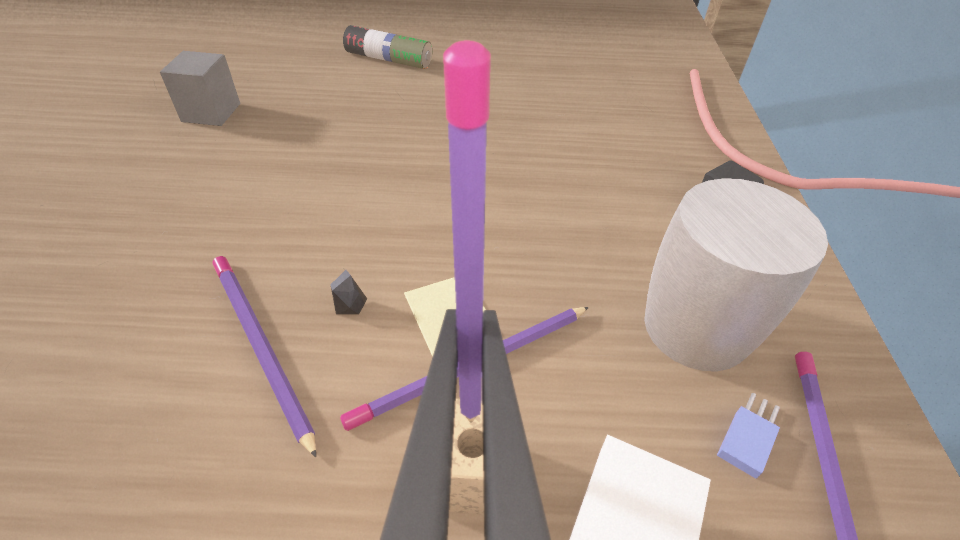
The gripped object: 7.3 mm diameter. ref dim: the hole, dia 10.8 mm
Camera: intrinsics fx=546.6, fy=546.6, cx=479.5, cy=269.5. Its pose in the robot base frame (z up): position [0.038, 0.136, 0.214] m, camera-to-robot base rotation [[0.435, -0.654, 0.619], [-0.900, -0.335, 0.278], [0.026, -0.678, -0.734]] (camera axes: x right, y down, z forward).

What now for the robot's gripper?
It's lined up and straight, so push it straight in.
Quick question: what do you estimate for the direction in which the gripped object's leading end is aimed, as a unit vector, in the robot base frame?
[0.04, 0.00, -1.00]
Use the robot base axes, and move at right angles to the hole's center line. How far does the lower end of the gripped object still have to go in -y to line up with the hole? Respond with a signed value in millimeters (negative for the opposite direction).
1
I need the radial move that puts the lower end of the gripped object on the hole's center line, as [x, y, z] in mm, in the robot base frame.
[0.0, -0.9, 0.0]
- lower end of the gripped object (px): (471, 421)
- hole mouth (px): (472, 442)
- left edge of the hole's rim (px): (457, 442)
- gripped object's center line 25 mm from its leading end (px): (470, 383)
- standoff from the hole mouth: 15 mm
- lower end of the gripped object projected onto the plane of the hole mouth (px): (470, 441)
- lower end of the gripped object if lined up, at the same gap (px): (473, 422)
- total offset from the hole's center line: 1 mm
